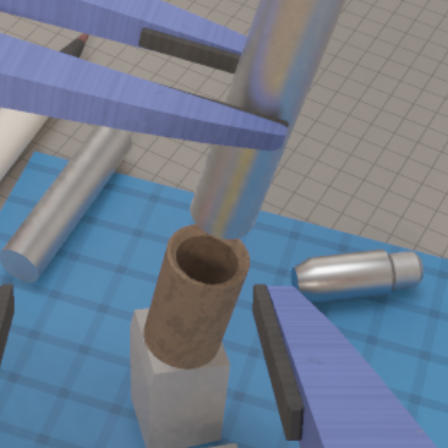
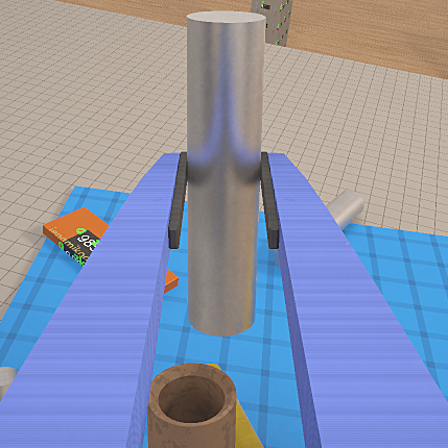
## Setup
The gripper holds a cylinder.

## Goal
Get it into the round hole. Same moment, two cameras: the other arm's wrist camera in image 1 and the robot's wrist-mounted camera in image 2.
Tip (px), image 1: (222, 214)
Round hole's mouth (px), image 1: (208, 255)
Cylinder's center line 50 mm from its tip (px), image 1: (274, 74)
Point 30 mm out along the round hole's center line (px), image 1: (231, 185)
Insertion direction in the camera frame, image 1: [-0.16, 0.64, 0.75]
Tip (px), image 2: (221, 316)
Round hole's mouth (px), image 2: (191, 392)
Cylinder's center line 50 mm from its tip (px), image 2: (224, 141)
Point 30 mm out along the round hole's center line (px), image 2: (191, 303)
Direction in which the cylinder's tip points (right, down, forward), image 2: [-0.01, 0.94, 0.33]
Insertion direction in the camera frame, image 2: [-0.02, 0.93, 0.35]
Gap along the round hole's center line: 0.0262 m
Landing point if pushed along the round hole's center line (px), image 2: (220, 393)
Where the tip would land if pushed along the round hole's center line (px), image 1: (202, 274)
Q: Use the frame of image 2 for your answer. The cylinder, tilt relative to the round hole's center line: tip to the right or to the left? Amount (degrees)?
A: 0 degrees
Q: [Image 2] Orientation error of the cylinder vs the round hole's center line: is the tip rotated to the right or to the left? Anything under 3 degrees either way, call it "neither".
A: neither
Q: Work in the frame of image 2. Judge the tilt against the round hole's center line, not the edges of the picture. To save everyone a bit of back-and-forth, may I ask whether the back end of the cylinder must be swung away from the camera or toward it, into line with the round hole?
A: Toward
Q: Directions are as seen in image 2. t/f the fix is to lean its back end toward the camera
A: true
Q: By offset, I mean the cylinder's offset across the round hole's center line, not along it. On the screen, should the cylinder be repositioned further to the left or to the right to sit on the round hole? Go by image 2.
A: It should be repositioned further to the left.
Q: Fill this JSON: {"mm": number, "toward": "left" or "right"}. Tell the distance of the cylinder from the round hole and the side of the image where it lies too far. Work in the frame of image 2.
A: {"mm": 8.1, "toward": "right"}
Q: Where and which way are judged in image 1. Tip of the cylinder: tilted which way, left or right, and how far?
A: 2° to the left
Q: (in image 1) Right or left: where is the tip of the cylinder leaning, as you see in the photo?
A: left
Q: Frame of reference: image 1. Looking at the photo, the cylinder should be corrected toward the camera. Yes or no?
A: No
